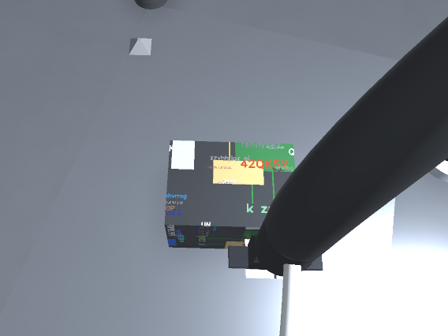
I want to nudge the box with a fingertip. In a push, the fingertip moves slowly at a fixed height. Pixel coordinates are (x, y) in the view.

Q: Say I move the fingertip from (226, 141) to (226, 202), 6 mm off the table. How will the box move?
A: It slides along with almost no turn.
